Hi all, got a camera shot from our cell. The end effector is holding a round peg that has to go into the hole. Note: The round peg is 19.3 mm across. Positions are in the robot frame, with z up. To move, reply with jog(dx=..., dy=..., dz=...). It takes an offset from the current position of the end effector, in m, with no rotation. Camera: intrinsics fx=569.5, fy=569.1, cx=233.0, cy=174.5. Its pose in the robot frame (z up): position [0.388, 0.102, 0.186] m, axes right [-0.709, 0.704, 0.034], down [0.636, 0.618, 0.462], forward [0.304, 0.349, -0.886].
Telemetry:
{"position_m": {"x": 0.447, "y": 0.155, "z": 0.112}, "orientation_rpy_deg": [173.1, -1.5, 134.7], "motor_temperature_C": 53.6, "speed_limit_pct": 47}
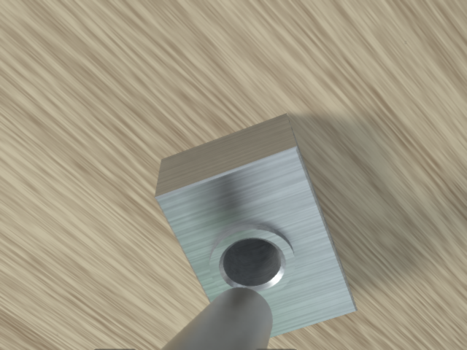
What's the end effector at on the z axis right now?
0.112 m

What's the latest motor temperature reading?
53.6 C

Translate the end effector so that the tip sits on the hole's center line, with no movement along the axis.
jog(dx=-0.005, dy=0.003, dz=0.000)
